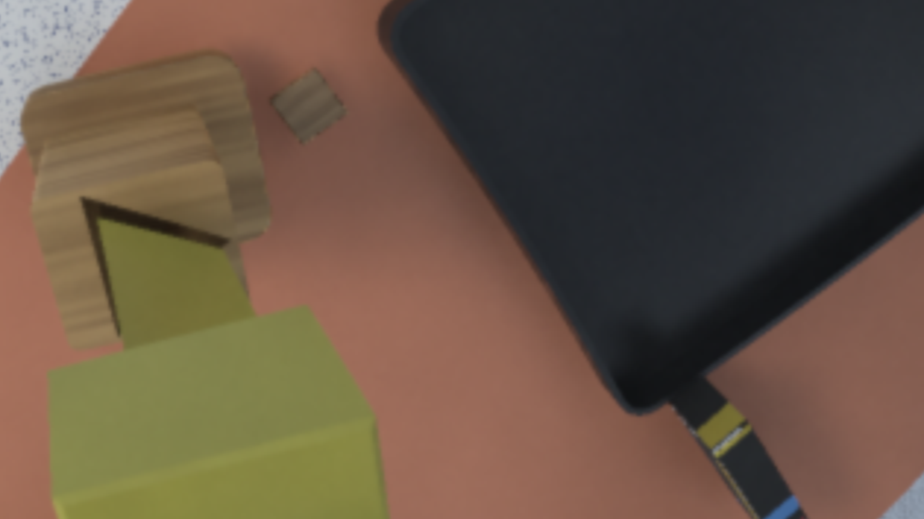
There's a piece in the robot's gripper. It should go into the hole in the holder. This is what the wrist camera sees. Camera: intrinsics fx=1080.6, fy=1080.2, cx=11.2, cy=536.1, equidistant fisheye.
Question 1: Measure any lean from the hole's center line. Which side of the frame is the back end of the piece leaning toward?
Right

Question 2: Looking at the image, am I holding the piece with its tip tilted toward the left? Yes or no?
Yes

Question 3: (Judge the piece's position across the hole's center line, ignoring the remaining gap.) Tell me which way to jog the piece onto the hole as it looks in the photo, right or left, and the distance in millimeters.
Left, 1.4 millimeters
